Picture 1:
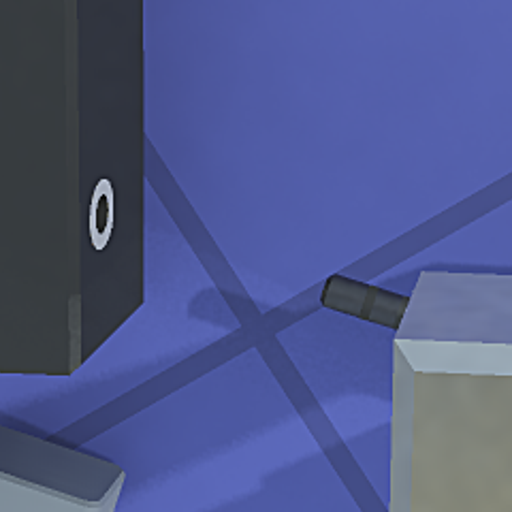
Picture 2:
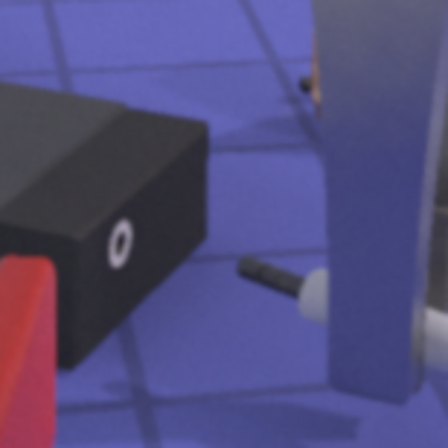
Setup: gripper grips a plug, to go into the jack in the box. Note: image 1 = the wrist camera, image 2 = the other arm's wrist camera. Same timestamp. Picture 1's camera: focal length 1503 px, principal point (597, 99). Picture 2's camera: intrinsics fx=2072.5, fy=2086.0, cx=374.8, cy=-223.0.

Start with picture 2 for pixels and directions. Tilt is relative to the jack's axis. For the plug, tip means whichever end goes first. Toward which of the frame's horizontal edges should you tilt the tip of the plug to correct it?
Toward the bottom edge
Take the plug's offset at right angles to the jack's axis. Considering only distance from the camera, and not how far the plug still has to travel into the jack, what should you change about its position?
Move it farther from the camera
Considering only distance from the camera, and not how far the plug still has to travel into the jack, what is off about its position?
It is too close to the camera
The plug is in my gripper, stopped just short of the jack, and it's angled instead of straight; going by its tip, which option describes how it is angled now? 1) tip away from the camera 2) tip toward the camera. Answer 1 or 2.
1
